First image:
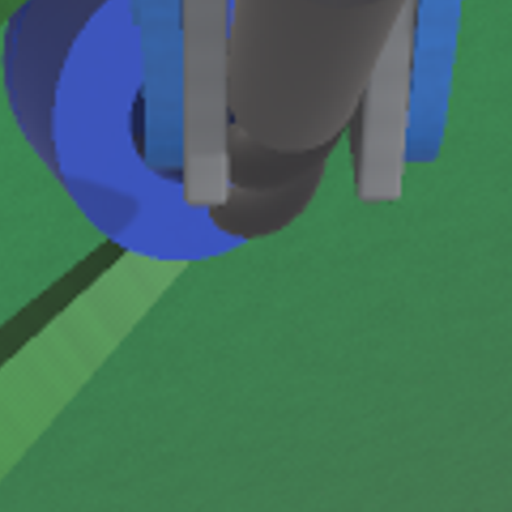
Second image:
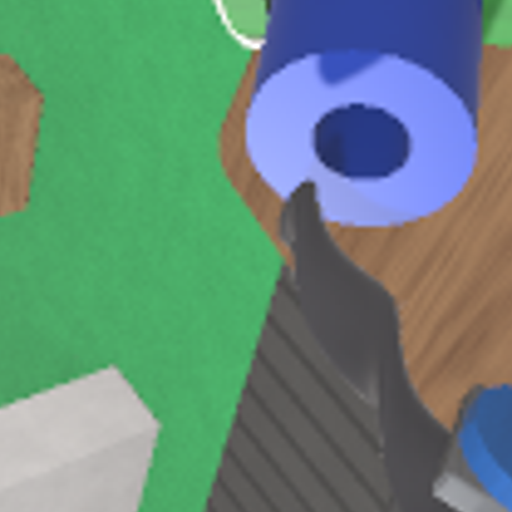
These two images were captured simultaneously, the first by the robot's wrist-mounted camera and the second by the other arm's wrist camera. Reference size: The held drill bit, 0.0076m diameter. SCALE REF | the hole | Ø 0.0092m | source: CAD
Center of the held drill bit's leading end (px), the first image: [256, 199]
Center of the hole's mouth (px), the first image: [188, 120]
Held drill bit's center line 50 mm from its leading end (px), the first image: [311, 18]
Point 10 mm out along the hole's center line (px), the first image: [221, 150]
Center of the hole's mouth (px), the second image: [361, 143]
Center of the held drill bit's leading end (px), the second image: [297, 212]
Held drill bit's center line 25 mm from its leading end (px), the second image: [409, 421]
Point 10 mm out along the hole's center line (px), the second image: [351, 218]
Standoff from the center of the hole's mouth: 9.0 mm
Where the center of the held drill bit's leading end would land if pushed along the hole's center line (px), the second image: [308, 144]
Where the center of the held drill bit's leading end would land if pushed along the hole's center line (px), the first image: [225, 170]
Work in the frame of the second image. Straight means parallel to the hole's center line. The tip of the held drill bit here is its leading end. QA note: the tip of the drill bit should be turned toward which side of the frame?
Right
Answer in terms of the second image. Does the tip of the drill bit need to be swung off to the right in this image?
Yes.
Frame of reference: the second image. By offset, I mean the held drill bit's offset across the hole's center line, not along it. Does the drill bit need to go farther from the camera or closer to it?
Closer to the camera, by 1.2 mm.
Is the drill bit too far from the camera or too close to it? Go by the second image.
Too far from the camera, by 1.2 mm.
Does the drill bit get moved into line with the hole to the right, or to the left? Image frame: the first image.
left
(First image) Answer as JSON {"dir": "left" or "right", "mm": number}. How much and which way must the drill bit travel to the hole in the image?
{"dir": "left", "mm": 3.0}
